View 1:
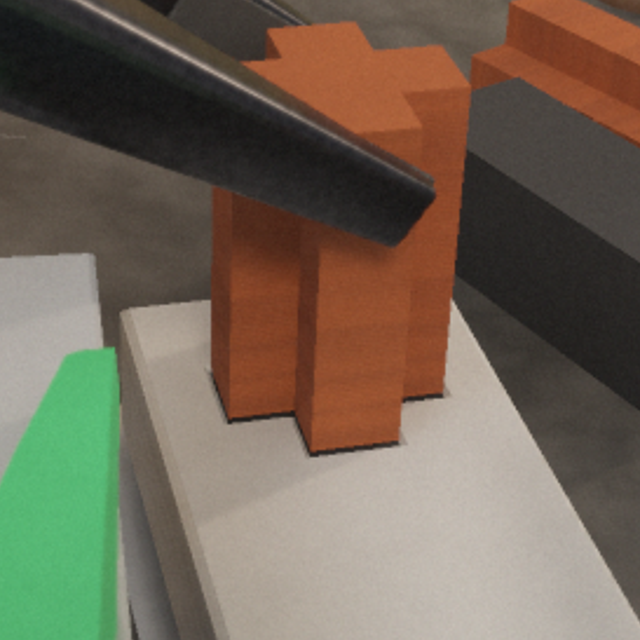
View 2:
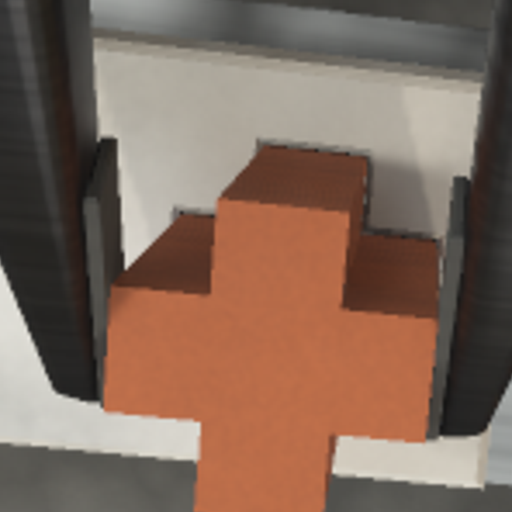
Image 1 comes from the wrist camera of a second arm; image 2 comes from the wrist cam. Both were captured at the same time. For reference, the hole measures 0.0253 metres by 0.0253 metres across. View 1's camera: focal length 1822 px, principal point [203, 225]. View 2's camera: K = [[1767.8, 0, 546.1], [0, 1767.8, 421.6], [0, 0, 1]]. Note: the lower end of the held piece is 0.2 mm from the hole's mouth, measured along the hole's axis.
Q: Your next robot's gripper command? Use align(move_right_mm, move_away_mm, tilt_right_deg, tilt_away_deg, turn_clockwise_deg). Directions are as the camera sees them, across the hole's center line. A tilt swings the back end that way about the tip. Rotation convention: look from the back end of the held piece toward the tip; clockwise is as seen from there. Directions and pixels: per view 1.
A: align(0.1, -0.1, 0, 0, 0)
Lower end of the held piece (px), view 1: [325, 379]
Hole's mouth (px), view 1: [326, 380]
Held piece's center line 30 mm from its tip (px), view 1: [337, 150]
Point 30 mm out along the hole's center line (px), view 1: [337, 152]
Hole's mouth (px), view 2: [304, 278]
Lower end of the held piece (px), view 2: [305, 278]
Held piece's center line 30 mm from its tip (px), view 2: [280, 341]
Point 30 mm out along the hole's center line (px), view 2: [279, 341]
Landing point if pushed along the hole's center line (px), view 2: [305, 277]
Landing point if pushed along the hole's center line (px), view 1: [325, 380]
